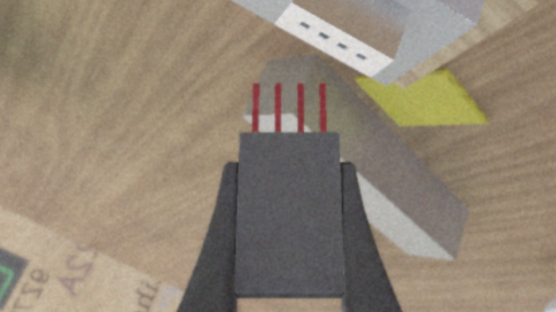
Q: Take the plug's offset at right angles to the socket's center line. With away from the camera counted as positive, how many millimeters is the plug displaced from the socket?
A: 2.9 mm
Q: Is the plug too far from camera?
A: Yes
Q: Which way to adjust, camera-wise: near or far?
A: Near.
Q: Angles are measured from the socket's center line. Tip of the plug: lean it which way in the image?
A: Right
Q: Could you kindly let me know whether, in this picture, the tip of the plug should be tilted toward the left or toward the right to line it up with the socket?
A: The tip should be tilted toward the right.
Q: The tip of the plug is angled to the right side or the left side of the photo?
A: It is angled to the left side.
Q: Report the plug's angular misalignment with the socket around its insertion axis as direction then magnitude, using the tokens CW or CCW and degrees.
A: CCW 21
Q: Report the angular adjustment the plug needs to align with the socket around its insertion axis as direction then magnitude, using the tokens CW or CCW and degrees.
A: CW 21
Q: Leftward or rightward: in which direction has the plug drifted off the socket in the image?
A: Leftward
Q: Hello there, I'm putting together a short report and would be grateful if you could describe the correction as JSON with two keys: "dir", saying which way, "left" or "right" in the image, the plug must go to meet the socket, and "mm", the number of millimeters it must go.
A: {"dir": "right", "mm": 3.8}
